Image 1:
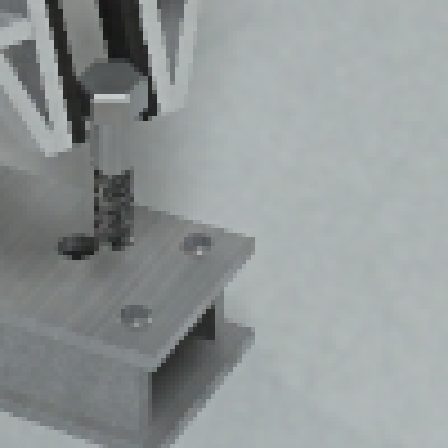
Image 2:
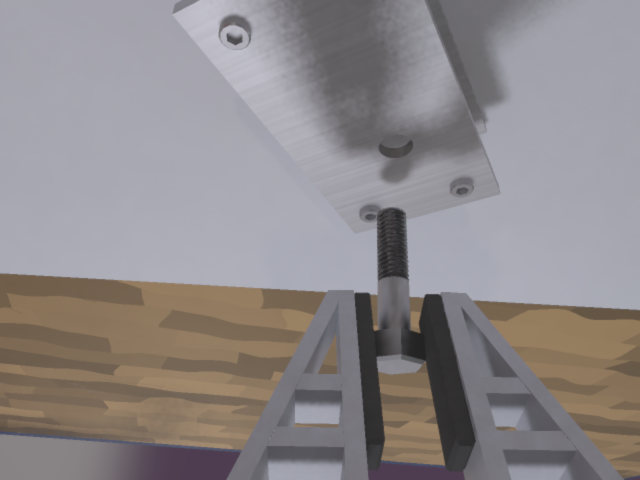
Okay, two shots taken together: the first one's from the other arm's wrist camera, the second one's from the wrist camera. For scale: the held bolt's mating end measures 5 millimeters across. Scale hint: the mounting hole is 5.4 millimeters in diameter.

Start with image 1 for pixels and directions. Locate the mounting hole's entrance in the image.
(77, 246)

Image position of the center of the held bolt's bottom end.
(114, 240)

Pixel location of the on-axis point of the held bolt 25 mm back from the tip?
(110, 81)

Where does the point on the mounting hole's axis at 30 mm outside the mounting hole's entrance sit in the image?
(68, 50)

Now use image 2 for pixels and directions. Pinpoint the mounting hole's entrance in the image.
(395, 146)

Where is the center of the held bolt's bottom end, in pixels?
(391, 214)

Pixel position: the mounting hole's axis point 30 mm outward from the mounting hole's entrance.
(411, 322)

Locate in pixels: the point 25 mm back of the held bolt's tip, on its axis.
(395, 363)

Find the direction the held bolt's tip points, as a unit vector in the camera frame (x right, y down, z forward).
[0.04, -0.87, 0.48]

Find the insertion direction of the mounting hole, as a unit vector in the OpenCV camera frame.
[0.01, -0.84, 0.54]

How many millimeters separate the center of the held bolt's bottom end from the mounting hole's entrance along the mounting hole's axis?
6 mm

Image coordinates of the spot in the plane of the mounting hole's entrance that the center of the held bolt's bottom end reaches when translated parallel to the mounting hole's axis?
(389, 183)

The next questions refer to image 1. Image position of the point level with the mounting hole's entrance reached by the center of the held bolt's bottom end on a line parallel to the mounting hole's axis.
(116, 281)

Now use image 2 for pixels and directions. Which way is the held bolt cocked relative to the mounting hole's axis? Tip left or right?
Right

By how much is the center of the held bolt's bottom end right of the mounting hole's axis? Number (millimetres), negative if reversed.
-2

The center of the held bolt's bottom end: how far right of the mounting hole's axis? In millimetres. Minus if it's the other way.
-2

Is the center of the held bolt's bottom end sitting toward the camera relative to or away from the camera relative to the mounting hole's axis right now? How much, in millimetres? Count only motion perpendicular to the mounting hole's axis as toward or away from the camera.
Away, 9 mm

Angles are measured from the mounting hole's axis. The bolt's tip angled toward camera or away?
toward

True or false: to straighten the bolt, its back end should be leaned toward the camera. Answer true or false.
true

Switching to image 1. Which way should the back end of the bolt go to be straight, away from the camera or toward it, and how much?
Away from the camera, 5 degrees.
